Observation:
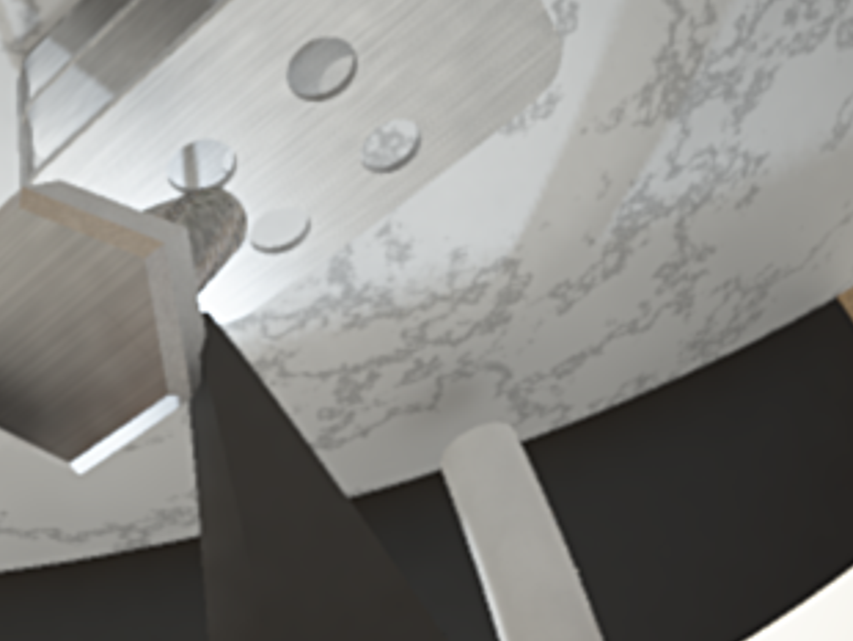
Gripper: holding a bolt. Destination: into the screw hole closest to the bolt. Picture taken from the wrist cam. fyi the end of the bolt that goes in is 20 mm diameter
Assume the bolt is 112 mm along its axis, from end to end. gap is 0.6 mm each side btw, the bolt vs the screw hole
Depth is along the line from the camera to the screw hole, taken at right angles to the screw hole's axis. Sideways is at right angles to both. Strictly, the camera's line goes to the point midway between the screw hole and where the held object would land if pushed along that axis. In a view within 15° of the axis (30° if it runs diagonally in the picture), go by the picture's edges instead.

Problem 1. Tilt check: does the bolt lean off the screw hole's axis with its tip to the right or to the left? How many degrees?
Right, 11°
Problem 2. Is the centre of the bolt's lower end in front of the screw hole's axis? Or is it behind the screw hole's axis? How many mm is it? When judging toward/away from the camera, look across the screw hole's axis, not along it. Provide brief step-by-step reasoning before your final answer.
Tip at (211, 223), screw hole at (202, 168)
Gap along the axis ≈ 27.9 mm
Pushed straight in, it lands at (190, 157)
Its miss has a component of 14.6 px toward the viewer
Scale that way ≈ 2.63 px/mm
Offset = 14.6 / 2.63 = 5.6 mm
Answer: In front, 5.6 mm
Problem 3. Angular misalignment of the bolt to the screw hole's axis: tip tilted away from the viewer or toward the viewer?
Away
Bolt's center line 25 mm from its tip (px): (192, 236)
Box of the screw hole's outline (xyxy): [166, 139, 237, 196]
